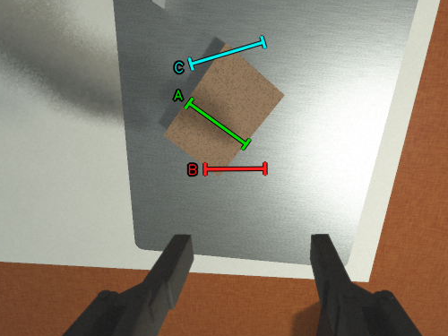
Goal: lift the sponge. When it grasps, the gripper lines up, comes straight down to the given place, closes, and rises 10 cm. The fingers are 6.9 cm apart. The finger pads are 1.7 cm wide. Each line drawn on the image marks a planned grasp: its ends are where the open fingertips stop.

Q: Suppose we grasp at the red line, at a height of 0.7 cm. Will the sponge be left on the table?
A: Yes.
